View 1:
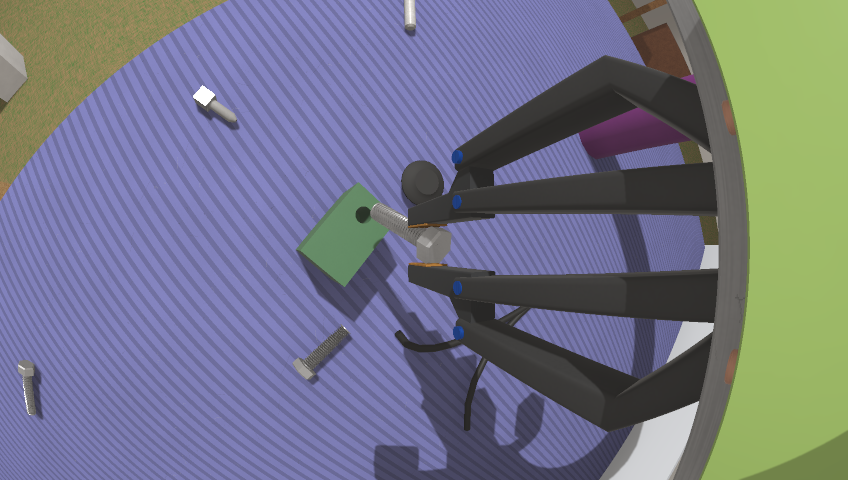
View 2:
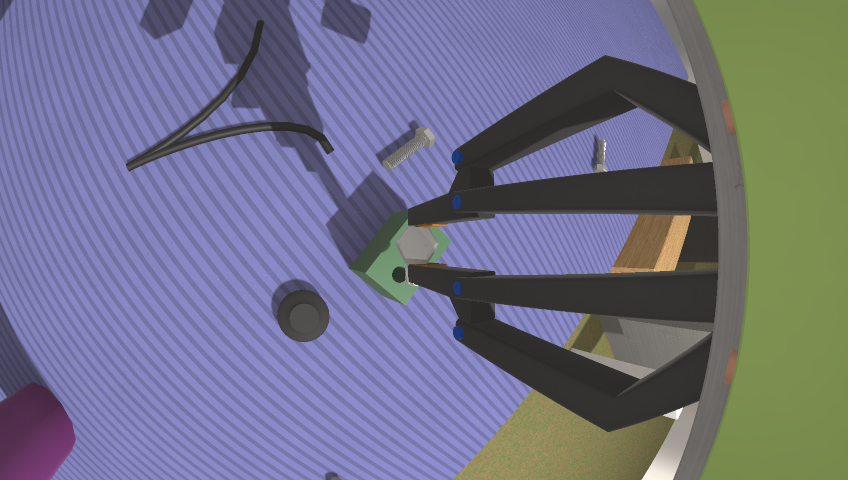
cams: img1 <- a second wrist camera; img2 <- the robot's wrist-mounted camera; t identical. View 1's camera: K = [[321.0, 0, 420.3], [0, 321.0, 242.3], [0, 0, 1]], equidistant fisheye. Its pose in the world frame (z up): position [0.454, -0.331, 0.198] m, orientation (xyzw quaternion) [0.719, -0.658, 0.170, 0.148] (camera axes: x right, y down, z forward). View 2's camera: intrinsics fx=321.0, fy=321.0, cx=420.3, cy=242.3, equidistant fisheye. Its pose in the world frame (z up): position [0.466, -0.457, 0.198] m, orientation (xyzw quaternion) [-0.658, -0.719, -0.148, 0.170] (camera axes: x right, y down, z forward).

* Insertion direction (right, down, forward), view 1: [-0.44, 0.01, 0.90]
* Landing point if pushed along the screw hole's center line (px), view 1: (365, 215)
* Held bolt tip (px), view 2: (413, 278)
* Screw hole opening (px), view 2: (399, 274)
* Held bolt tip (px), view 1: (377, 211)
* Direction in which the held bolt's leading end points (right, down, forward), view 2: [-0.05, 0.44, 0.90]
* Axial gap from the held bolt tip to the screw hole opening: 23.0 mm
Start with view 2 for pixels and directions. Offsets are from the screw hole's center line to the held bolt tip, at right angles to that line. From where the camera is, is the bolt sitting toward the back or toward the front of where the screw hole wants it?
front
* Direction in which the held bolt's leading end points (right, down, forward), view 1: [-0.68, -0.42, 0.60]
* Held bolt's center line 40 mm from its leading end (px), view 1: (430, 243)
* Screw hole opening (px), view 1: (363, 215)
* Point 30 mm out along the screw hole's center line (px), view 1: (379, 209)
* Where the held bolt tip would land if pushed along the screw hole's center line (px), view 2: (398, 274)
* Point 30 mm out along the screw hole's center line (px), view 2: (421, 279)
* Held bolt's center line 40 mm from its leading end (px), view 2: (416, 247)
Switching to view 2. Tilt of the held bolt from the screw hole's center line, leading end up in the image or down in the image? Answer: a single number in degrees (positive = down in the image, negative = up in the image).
20
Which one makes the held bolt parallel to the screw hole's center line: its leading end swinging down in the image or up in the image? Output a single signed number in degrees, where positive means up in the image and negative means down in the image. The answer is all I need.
20
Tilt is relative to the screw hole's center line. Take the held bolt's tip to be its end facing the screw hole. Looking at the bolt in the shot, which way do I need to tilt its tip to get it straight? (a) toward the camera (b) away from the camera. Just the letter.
a
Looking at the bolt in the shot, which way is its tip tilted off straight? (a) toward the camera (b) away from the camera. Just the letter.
b
